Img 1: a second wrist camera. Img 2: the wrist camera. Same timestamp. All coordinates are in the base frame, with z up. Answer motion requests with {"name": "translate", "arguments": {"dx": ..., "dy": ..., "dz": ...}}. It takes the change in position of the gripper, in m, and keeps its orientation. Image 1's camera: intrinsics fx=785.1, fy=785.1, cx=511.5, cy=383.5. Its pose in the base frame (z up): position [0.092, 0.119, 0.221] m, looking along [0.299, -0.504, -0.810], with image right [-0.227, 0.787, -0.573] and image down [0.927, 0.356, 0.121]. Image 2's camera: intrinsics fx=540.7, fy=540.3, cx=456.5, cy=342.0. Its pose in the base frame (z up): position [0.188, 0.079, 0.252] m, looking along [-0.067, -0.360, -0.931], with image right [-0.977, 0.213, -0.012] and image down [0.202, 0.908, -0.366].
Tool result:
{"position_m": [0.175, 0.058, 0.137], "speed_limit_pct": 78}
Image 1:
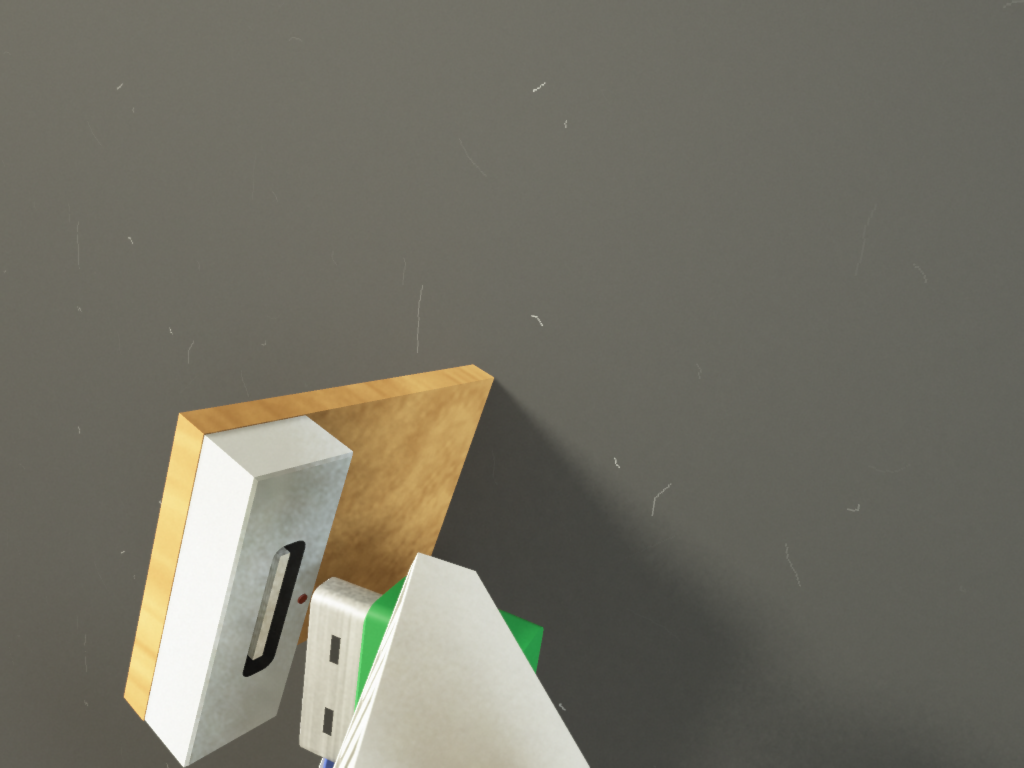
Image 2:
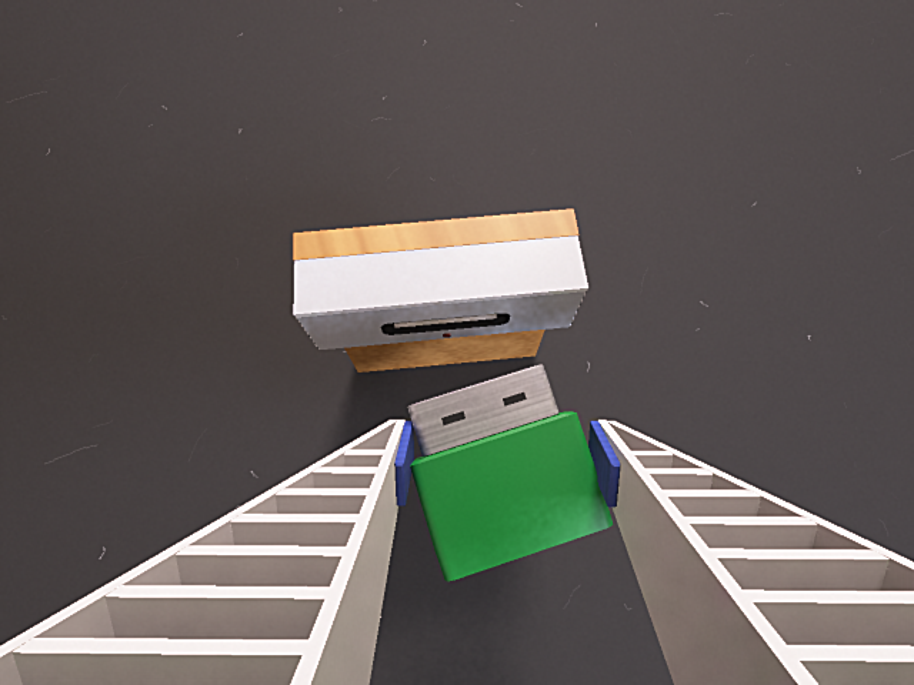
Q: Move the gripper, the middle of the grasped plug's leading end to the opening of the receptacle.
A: {"name": "translate", "arguments": {"dx": 0.003, "dy": -0.018, "dz": -0.006}}
